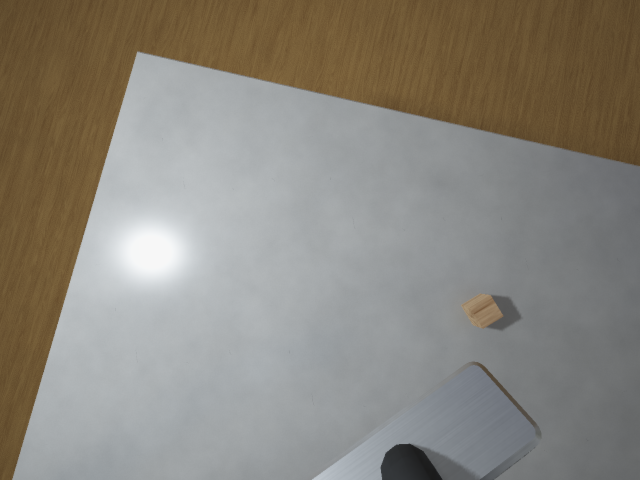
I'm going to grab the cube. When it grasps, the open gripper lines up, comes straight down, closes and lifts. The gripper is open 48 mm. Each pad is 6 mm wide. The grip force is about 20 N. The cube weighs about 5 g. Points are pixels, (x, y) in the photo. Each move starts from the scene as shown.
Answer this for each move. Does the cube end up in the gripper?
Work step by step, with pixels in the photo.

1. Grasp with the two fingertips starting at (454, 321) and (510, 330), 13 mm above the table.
Way in: clear.
The fingers overlap it by 8 mm from their tips.
They meet a corner or a slope.
That's too steep for friction to hold.
Answer: No

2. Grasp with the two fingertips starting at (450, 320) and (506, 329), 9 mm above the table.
Way in: clear.
The fingers overlap it by 11 mm from their tips.
They meet a corner or a slope.
That's too steep for friction to hold.
Answer: No

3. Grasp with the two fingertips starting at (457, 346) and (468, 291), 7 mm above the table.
Way in: clear.
The fingers overlap it by 14 mm from their tips.
They meet a corner or a slope.
That's too steep for friction to hold.
Answer: No

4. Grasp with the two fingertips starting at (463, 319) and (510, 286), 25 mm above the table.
Way in: clear.
Between the pads: nothing. They close 5 mm short of it.
Answer: No

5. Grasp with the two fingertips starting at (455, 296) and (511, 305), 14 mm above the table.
Way in: clear.
The fingers overlap it by 7 mm from their tips.
They meet a corner or a slope.
That's too steep for friction to hold.
Answer: No

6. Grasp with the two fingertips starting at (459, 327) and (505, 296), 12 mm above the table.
Way in: clear.
The fingers overlap it by 9 mm from their tips.
Width at the pads: 20 mm
Once gripped, the pads press on it head-on.
Weight: about 5 g
Center of mass: (481, 310), 1 mm horizontally from the middle of where it's gripped
The pads can hold that.
Answer: Yes

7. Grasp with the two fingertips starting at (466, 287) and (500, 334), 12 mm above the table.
Way in: clear.
The fingers overlap it by 8 mm from their tips.
Width at the pads: 20 mm
Once gripped, the pads press on it head-on.
Weight: about 5 g
Center of mass: (481, 310), 1 mm horizontally from the middle of where it's gripped
The pads can hold that.
Answer: Yes

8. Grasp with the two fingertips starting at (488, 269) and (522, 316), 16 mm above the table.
Way in: clear.
Between the pads: nothing. They close 10 mm to the side of it.
Answer: No
